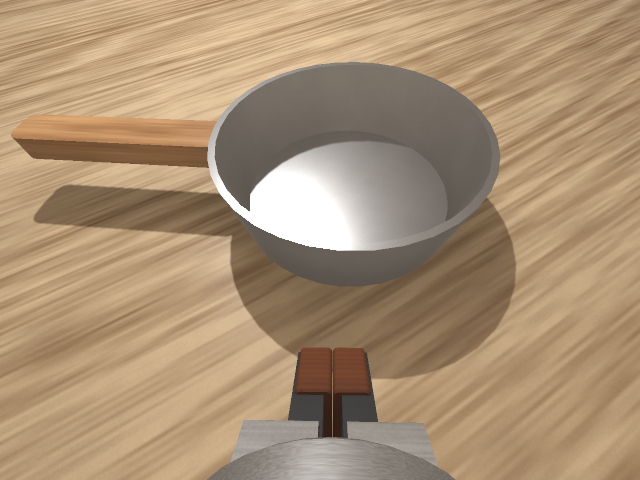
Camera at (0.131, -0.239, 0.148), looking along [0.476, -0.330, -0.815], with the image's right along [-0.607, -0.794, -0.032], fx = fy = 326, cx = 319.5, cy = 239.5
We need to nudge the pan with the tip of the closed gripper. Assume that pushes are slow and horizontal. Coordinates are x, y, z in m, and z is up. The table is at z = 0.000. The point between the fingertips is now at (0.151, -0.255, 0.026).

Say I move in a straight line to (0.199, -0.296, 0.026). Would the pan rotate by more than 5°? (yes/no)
no
